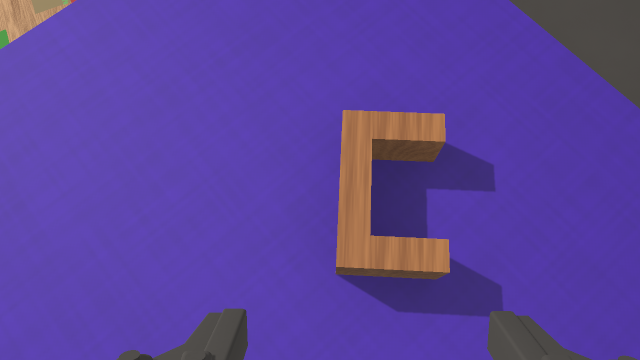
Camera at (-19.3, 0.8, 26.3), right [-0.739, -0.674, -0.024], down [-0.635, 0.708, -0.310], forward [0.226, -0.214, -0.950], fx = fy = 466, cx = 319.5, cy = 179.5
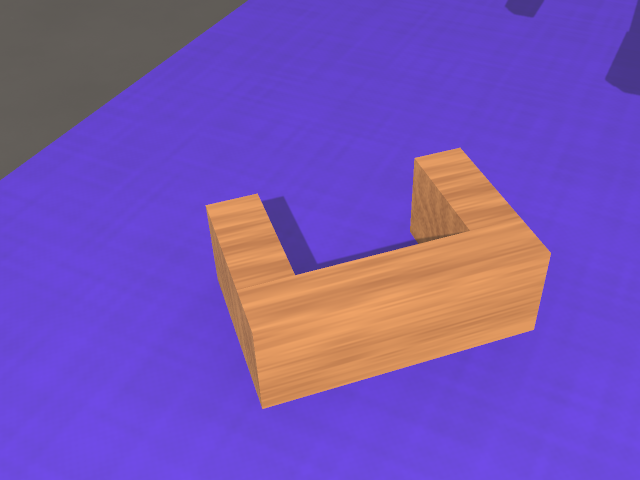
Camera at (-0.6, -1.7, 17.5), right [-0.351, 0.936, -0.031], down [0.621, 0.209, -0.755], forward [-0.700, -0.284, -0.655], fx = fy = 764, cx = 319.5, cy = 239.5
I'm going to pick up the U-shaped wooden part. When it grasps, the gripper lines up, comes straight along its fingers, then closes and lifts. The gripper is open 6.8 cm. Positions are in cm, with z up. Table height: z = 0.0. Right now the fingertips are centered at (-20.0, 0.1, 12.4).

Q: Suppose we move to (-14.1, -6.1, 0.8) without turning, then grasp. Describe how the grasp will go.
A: It's held firmly, and lifts cleanly.

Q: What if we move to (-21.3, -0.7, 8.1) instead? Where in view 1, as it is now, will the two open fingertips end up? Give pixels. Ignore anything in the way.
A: (306, 337) and (492, 339)

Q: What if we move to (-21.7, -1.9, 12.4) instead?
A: (335, 316) and (576, 318)

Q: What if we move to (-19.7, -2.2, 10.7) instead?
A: (296, 269) and (503, 270)

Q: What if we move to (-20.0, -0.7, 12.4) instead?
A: (266, 306) and (504, 308)
